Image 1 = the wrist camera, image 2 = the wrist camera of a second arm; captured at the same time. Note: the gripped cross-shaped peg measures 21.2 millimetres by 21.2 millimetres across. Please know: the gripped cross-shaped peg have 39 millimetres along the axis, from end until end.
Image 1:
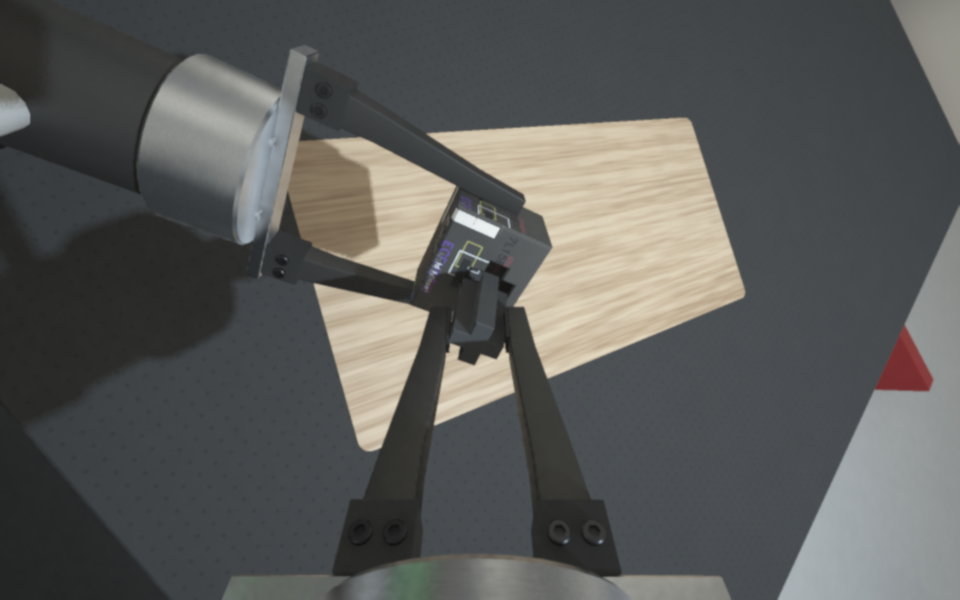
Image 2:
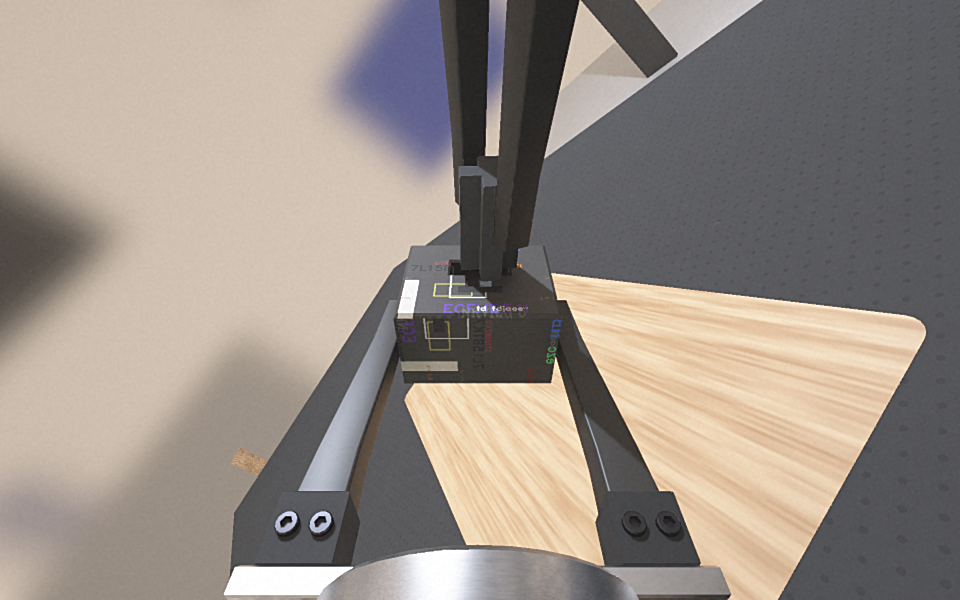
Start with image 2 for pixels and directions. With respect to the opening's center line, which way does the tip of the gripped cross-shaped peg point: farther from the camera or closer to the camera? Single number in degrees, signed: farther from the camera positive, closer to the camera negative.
6

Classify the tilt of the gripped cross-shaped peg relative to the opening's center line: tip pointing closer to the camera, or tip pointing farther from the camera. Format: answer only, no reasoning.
farther

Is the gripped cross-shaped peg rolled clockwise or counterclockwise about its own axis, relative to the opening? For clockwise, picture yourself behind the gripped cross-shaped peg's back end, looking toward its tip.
counterclockwise

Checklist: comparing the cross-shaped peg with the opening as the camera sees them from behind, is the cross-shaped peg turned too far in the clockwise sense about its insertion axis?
No

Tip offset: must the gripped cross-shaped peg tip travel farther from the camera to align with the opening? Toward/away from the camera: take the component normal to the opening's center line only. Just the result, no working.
yes

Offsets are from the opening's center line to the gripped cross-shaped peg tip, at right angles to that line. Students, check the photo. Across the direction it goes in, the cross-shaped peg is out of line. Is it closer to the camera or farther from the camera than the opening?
Closer

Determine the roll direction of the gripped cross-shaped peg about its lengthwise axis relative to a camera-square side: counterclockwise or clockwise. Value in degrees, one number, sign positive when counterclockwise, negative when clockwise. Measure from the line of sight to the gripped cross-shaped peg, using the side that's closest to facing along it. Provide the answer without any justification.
7

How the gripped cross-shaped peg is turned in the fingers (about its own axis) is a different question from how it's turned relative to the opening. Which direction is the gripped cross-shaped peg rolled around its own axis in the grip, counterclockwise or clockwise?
clockwise
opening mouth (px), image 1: [487, 284]
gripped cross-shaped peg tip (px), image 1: [483, 291]
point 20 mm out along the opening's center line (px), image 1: [488, 310]
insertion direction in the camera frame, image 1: [-0.01, -0.57, 0.82]
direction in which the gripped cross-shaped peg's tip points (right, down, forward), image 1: [0.09, -0.55, 0.83]
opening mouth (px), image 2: [479, 267]
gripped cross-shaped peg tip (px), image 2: [488, 263]
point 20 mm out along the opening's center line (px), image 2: [479, 221]
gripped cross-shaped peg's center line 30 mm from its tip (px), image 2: [490, 194]
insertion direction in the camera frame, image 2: [0.00, 0.78, 0.62]
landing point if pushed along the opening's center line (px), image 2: [487, 268]
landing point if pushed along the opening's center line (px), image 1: [482, 288]

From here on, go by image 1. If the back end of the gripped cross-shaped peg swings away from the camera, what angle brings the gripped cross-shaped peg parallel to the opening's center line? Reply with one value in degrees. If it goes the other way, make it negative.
2

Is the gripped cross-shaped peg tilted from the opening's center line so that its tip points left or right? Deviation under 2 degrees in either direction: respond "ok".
right

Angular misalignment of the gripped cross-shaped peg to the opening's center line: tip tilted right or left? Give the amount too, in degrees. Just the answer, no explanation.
right, 5 degrees

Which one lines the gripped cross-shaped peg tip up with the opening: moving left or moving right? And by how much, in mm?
right, 2.3 mm

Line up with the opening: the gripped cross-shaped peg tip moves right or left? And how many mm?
right, 2.3 mm
